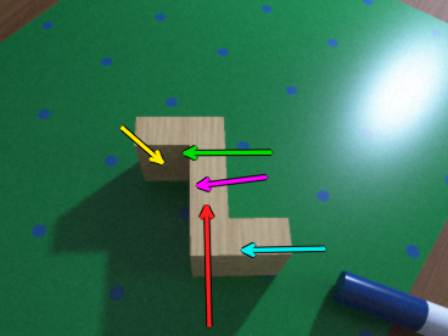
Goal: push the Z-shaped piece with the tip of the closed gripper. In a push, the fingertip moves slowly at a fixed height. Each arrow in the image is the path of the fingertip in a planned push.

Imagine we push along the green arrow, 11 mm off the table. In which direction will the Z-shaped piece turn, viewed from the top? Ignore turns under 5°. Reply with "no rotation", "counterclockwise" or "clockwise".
counterclockwise

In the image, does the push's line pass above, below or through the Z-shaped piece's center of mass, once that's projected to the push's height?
Above it

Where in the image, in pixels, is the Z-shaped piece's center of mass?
[208, 197]
